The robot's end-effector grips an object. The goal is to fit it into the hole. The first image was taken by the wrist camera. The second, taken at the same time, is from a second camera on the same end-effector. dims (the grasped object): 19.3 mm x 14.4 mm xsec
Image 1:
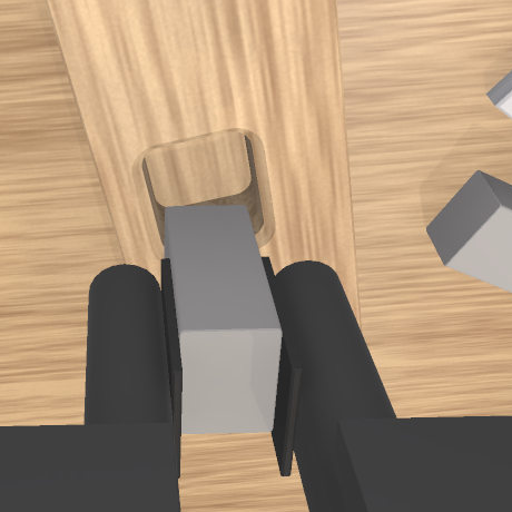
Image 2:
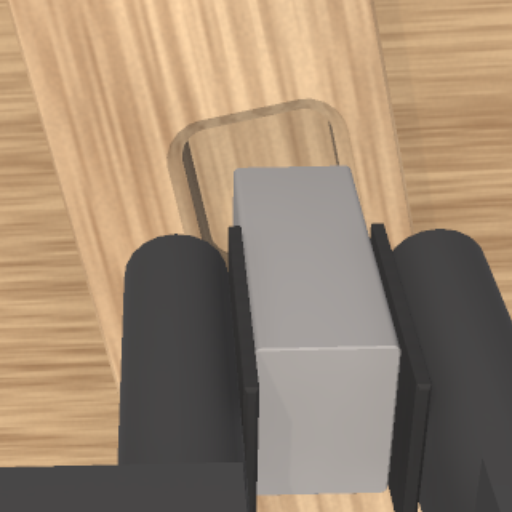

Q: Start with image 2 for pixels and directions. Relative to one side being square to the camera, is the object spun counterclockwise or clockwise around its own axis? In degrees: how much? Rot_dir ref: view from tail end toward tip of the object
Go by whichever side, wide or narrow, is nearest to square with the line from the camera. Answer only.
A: Clockwise, 10 deg
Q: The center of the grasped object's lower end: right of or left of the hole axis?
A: Right
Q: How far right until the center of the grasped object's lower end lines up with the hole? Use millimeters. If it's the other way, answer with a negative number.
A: -2
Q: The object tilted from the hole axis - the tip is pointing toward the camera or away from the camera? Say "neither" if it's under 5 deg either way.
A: Toward
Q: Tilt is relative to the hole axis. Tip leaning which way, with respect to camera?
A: Toward the camera.
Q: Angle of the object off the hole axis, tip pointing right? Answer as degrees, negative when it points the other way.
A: -1
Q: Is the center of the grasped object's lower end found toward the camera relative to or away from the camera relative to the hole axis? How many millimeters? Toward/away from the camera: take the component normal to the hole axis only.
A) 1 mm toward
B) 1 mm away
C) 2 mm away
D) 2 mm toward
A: D
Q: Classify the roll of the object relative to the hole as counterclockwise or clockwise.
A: Clockwise
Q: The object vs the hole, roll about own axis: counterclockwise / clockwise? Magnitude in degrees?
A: Clockwise, 12 deg
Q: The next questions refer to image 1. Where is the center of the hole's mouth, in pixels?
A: (205, 201)
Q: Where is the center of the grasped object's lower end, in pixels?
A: (204, 252)
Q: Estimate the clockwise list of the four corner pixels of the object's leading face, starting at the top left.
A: (164, 205), (247, 204), (241, 295), (163, 297)
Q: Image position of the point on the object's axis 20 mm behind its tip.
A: (215, 316)
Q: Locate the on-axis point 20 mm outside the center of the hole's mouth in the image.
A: (220, 269)
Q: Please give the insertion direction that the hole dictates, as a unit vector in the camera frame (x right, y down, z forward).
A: [-0.05, -0.64, 0.77]
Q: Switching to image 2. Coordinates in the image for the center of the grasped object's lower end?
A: (289, 232)
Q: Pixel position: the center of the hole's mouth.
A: (271, 211)
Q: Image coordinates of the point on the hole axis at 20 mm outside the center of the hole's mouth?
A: (278, 272)
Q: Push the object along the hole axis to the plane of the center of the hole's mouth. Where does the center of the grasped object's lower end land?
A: (284, 196)
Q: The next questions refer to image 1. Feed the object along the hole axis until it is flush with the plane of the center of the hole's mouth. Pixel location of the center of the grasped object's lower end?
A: (196, 210)
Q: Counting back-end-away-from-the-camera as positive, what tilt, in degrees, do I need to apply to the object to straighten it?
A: 9 degrees
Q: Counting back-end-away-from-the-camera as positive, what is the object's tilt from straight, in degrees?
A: -9 degrees
